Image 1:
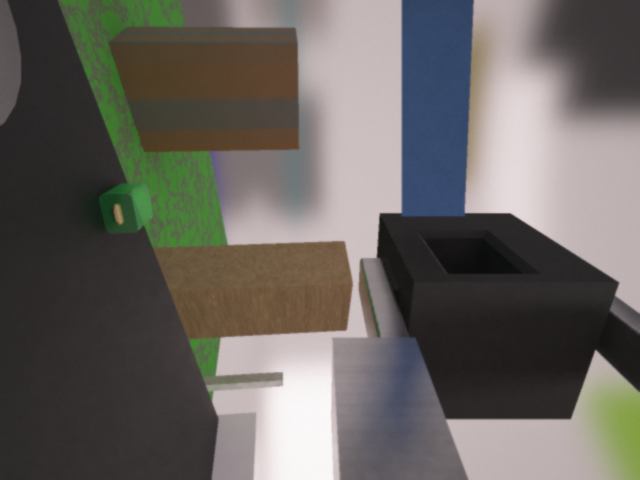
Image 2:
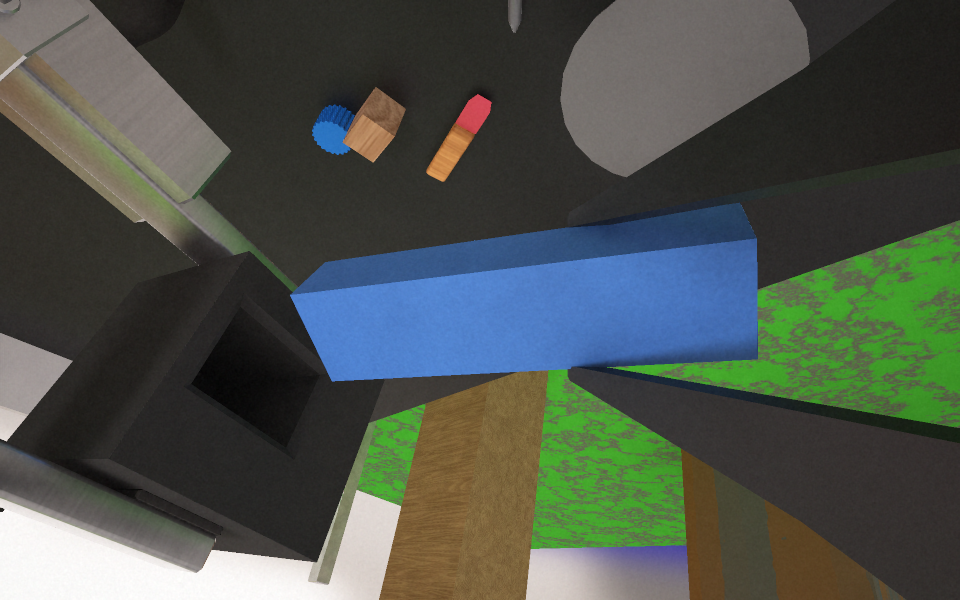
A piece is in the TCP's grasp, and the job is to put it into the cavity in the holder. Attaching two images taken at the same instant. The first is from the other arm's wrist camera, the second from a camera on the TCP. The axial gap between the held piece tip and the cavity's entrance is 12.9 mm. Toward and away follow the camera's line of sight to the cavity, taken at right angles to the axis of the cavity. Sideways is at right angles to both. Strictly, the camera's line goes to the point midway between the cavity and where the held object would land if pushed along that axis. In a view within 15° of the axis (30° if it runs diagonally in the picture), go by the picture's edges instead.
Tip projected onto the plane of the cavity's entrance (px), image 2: (288, 328)
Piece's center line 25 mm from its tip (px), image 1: (435, 113)
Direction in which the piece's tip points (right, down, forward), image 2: [-0.94, 0.10, 0.34]
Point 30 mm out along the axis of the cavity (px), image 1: (487, 144)
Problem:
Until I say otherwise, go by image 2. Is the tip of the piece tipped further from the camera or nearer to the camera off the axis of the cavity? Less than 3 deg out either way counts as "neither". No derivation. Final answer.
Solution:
Nearer
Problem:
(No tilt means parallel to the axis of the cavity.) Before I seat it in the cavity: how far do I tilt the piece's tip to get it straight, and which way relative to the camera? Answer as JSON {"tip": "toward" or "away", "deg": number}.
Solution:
{"tip": "away", "deg": 8}
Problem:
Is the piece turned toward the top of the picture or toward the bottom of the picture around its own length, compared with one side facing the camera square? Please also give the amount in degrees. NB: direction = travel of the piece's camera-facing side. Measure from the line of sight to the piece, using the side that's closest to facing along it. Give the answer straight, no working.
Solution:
30 deg down
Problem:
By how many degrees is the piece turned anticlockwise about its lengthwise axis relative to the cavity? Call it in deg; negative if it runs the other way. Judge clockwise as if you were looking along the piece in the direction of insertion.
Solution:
-18
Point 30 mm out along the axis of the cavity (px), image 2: (372, 366)
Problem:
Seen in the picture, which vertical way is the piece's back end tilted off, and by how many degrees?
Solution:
Down, 3°
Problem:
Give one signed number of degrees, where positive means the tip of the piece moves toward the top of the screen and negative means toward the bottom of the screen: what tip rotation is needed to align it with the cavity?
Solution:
-3
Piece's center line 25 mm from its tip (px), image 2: (427, 311)
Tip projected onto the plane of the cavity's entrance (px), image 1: (427, 251)
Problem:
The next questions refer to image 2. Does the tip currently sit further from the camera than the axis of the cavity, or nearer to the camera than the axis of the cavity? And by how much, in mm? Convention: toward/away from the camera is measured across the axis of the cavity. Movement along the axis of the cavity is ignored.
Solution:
7.0 mm further
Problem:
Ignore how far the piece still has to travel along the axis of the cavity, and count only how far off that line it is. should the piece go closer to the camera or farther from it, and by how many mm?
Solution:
closer to the camera, 7.0 mm
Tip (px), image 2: (328, 321)
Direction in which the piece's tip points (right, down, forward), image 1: [0.06, 0.97, 0.24]
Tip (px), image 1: (433, 208)
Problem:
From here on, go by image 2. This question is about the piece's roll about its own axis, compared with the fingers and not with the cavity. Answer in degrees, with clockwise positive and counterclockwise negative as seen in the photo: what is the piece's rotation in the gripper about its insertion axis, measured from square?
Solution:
-31°
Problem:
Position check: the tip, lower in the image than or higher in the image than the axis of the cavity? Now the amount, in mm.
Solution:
10.9 mm higher
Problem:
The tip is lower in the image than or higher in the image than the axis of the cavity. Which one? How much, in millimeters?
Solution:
10.9 mm higher
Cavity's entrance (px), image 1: (469, 249)
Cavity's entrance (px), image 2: (269, 378)
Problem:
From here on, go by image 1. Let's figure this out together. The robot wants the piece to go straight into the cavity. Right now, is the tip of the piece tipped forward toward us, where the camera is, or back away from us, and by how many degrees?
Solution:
Forward toward us, 7 degrees.
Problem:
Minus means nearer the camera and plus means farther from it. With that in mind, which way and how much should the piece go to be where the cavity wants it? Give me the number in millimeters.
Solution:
+6.4 mm
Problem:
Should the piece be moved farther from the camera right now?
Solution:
Yes
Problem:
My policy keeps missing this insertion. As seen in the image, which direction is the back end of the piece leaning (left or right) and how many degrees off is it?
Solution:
Left, 6 degrees
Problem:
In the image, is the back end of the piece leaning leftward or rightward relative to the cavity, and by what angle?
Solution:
Leftward, 6°
